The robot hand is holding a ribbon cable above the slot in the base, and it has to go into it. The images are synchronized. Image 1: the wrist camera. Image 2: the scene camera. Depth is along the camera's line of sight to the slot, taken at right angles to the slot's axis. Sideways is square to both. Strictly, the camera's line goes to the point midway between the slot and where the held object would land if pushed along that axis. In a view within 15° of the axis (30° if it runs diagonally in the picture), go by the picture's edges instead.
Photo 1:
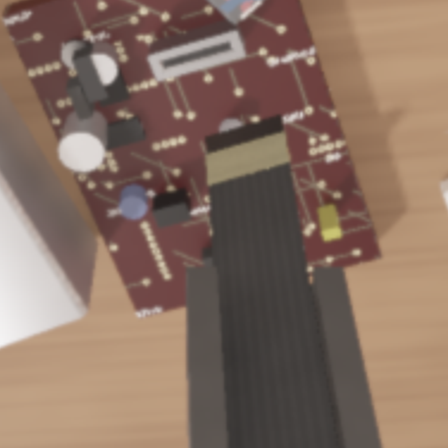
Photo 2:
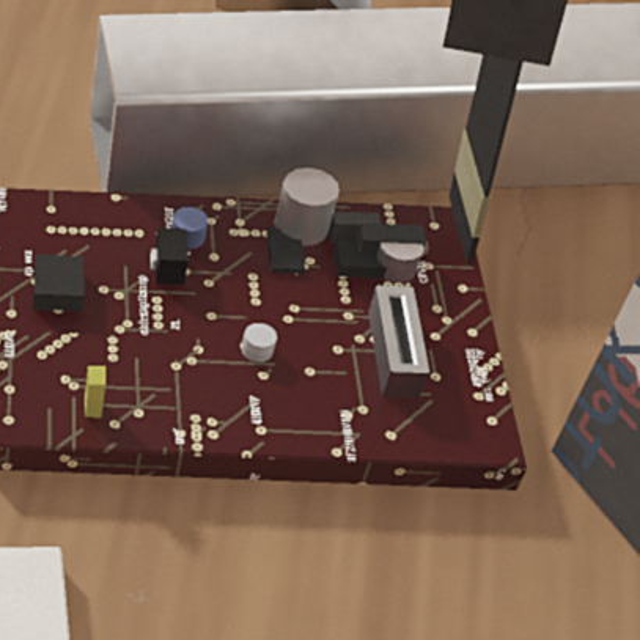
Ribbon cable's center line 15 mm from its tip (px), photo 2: (485, 127)
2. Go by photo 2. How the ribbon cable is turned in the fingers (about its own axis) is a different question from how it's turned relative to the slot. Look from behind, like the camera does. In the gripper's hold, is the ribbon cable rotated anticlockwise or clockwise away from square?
It's rotated anticlockwise by 21 degrees.
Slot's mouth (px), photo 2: (402, 328)
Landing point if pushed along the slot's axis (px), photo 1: (237, 43)
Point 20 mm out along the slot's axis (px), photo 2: (441, 215)
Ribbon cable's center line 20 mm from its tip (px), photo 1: (255, 229)
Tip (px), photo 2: (460, 228)
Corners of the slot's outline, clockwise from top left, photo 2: (390, 295), (402, 295), (414, 362), (402, 362)
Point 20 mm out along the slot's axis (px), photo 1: (195, 123)
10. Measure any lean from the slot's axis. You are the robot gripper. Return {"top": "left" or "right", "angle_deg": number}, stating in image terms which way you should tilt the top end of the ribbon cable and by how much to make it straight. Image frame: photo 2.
{"top": "right", "angle_deg": 5}
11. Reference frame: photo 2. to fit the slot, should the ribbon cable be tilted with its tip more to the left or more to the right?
left
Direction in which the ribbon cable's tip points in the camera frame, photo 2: [0.05, 0.61, 0.79]
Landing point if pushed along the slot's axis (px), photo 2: (410, 368)
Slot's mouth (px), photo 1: (196, 56)
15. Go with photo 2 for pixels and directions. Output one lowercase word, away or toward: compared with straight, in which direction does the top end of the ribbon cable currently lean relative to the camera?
toward
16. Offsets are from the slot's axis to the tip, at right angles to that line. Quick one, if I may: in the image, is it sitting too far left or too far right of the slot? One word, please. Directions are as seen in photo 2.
right
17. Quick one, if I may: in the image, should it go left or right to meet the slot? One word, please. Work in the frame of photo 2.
left
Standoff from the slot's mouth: 24.4 mm
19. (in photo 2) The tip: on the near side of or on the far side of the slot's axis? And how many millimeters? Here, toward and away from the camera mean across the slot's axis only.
Near side, 6.6 mm
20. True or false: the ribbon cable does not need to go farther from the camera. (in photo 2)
False
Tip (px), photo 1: (243, 127)
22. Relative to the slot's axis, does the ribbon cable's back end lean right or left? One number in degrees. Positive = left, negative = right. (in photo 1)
-2
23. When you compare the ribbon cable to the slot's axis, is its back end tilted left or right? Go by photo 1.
Right
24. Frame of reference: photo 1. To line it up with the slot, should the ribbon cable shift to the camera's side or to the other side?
the other side
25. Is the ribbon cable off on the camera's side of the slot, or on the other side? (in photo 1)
the camera's side
